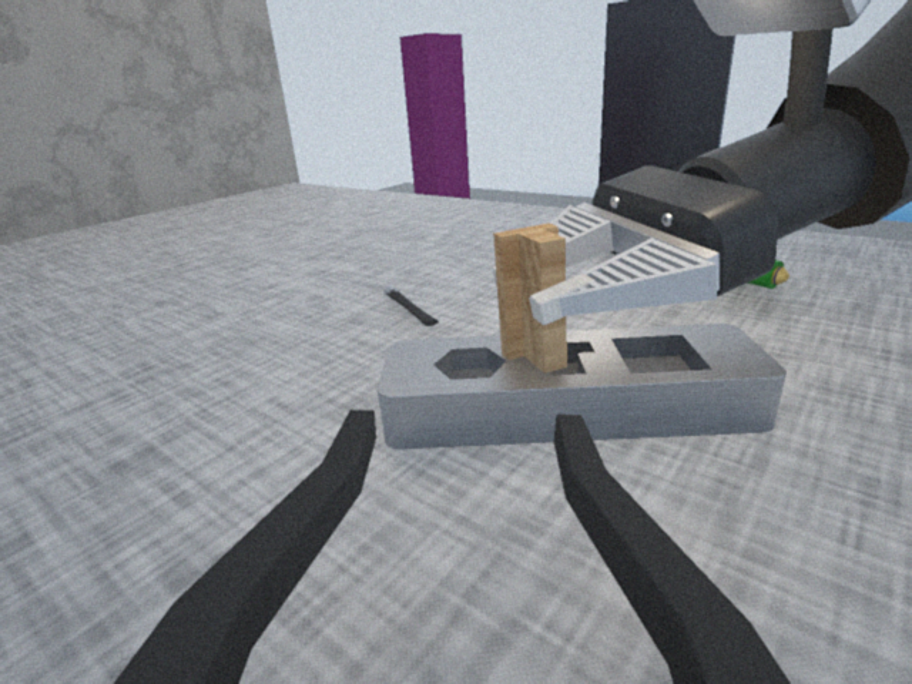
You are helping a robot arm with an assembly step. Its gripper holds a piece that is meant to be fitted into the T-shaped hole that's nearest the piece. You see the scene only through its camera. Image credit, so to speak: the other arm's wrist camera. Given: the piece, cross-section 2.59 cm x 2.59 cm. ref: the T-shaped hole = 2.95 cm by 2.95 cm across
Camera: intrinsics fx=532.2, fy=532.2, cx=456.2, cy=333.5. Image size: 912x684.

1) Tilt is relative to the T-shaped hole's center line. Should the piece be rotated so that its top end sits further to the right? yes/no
yes
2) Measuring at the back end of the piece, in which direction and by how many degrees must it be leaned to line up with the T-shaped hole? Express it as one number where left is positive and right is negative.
-2.0°
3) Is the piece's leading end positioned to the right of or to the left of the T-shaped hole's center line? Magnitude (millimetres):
left, 10 mm
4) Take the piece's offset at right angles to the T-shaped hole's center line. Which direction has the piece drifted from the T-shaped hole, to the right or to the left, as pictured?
It has drifted to the left.
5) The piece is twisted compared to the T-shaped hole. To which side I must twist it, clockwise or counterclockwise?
Clockwise
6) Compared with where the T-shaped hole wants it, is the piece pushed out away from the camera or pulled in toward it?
Pulled in
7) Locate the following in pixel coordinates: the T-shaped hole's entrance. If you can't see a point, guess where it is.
[563, 357]
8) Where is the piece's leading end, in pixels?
[540, 357]
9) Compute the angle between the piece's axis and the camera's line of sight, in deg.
62.9 degrees
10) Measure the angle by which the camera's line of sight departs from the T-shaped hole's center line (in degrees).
61.7 degrees
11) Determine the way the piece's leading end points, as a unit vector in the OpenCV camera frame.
[0.10, 0.91, 0.41]
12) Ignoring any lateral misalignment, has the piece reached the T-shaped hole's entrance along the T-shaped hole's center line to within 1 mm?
yes
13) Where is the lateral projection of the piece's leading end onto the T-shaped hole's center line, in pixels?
[563, 356]
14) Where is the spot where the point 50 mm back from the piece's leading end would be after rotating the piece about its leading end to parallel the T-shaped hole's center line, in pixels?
[541, 247]
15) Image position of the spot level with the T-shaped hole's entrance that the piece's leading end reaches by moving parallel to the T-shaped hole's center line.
[540, 359]
